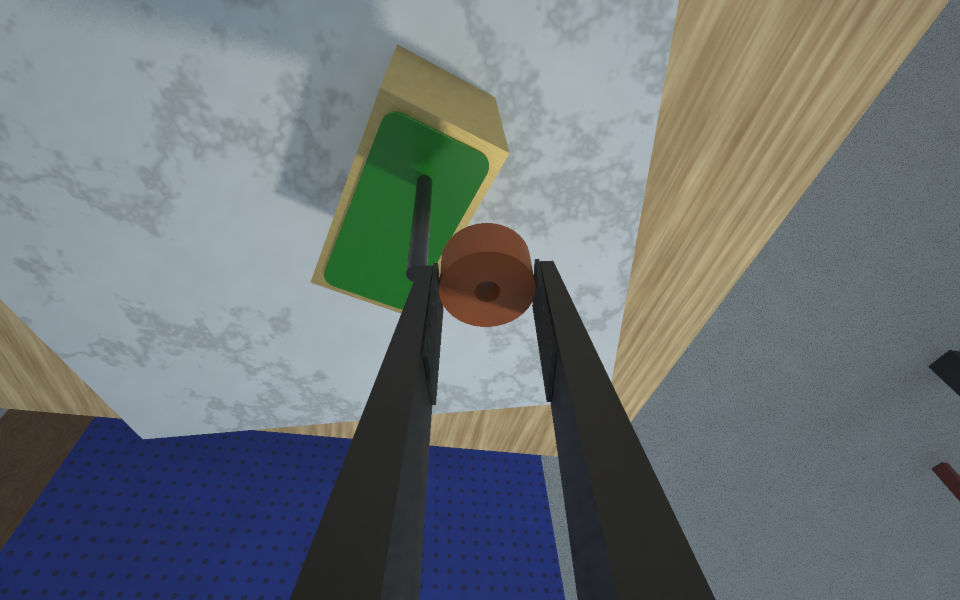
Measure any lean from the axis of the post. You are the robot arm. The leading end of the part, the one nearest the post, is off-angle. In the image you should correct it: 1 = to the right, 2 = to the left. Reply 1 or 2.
2
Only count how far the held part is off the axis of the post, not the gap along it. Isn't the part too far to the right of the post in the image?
Yes
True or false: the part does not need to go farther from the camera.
False
